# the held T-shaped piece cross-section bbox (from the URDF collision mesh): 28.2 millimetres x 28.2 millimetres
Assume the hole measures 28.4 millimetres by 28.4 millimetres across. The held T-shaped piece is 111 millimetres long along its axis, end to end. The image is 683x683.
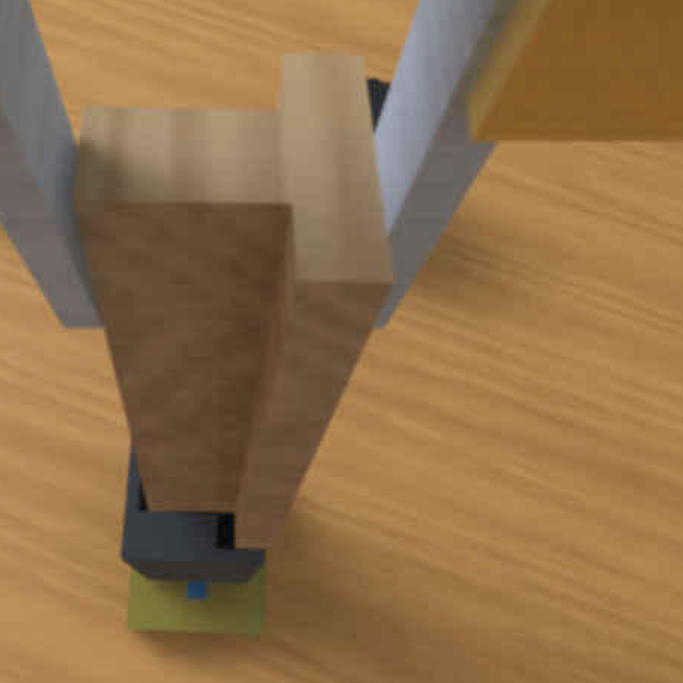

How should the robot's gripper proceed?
Tilt the held T-shaped piece's tail end 5.5° toward the bottom of the picture, pivoting on its lower end. Roll it 2.1° clockwise, as seen from its tail end. Shift the held T-shaped piece 3.7 mm left and 1.5 mm toward the top of the picture. Then guide it straight in.
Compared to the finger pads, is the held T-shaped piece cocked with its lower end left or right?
Left
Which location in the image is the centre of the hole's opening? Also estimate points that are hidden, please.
(195, 489)
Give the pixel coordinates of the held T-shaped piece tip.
(210, 487)
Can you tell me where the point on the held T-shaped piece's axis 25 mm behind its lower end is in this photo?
(212, 452)
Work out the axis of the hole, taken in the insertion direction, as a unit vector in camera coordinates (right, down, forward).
[-0.02, 0.38, 0.92]
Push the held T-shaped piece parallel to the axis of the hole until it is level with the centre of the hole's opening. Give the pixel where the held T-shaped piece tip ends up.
(210, 495)
